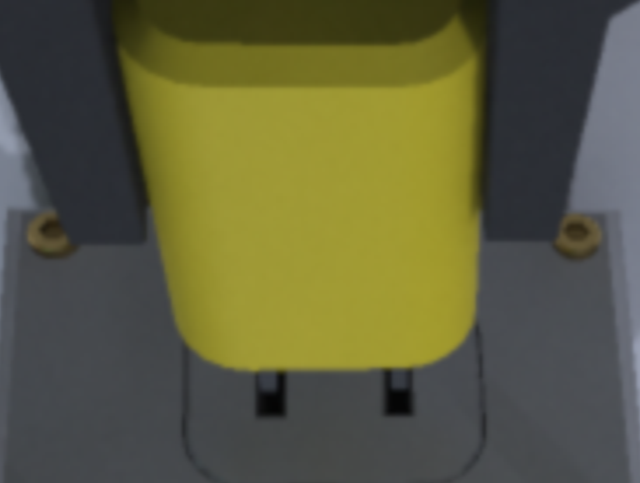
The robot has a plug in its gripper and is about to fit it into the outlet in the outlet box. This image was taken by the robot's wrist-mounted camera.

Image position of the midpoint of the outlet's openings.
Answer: x=335, y=384
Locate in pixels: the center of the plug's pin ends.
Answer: x=334, y=364
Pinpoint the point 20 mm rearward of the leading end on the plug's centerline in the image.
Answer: x=324, y=242
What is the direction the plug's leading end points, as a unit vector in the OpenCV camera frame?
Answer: [-0.10, 0.42, 0.90]
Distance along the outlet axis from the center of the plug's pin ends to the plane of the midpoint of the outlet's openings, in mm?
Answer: 5 mm
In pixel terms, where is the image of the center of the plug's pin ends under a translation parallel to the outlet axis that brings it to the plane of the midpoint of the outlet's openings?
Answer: x=335, y=393
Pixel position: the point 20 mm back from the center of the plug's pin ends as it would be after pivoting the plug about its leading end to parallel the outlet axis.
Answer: x=328, y=240
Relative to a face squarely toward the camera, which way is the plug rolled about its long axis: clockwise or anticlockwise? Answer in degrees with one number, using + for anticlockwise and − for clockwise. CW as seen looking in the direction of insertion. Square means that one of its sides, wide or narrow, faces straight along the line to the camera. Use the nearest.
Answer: -3
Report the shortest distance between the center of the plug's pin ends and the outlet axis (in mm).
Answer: 1
